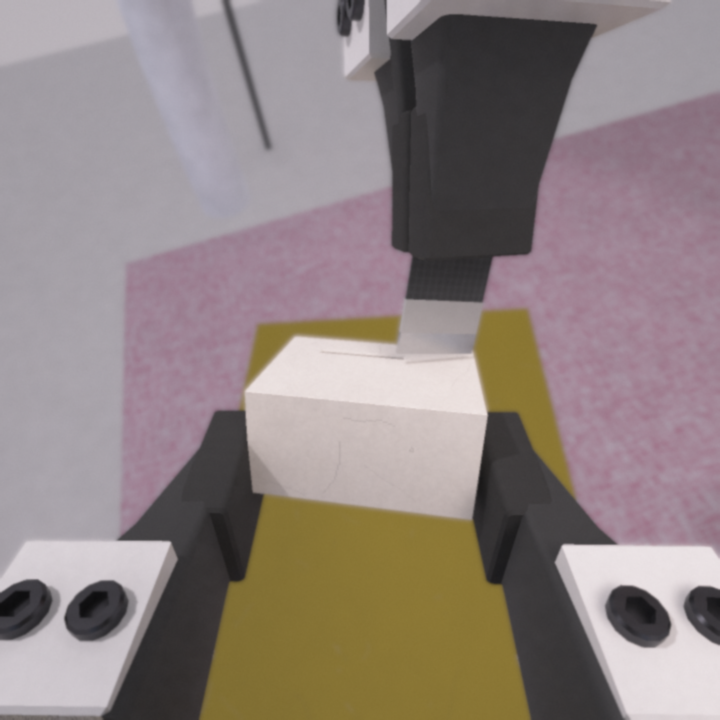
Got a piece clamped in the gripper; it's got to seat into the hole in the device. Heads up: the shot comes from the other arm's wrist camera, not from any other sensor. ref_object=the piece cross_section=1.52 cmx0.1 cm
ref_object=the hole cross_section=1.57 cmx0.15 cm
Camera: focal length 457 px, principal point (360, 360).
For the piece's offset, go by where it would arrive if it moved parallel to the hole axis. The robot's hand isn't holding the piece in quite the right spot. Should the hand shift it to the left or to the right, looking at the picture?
It should shift it to the left.
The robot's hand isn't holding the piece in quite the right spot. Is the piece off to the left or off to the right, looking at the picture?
It's off to the right.
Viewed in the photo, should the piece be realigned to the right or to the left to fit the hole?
Left
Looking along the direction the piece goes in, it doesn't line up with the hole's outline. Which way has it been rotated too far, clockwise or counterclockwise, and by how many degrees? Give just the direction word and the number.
counterclockwise 25.5
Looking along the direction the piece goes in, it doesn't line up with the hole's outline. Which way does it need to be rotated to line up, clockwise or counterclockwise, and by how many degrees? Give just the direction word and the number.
clockwise 25.5
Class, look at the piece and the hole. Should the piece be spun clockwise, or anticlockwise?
clockwise
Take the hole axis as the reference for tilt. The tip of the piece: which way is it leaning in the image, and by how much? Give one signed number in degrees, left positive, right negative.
5.1°
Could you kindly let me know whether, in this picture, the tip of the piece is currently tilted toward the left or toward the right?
The tip is tilted toward the left.
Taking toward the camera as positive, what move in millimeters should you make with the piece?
-1.0 mm
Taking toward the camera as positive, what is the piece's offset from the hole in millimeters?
1.0 mm
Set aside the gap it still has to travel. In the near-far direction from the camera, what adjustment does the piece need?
Move it farther from the camera.
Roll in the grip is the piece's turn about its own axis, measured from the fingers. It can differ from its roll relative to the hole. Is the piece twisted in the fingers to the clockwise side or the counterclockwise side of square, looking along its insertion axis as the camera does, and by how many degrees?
the counterclockwise side, 2.7 degrees
